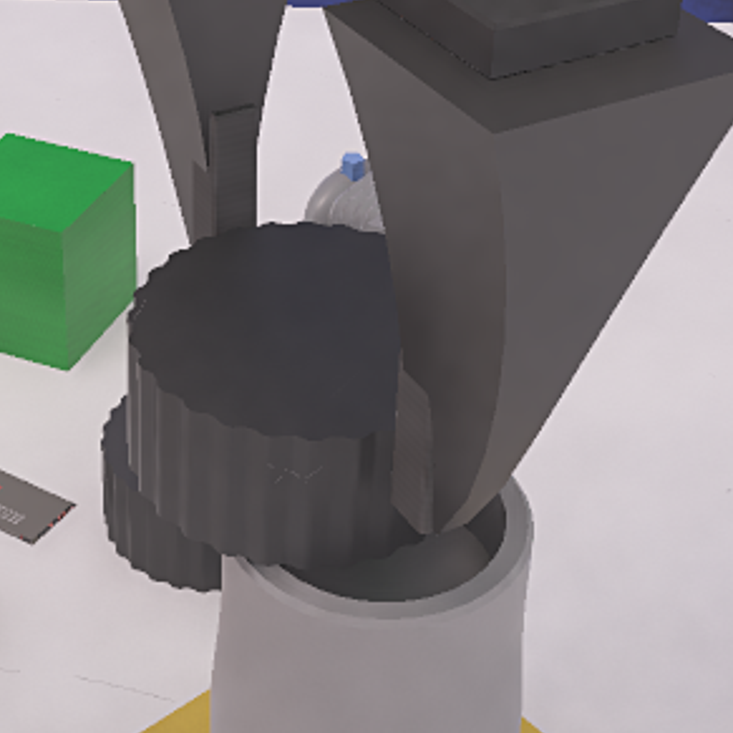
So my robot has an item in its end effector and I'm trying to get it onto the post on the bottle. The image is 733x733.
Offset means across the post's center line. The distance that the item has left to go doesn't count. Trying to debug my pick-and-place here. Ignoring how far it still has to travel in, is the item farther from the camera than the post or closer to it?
Farther
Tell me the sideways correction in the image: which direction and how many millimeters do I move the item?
Right, 11 mm
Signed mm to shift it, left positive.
-11 mm
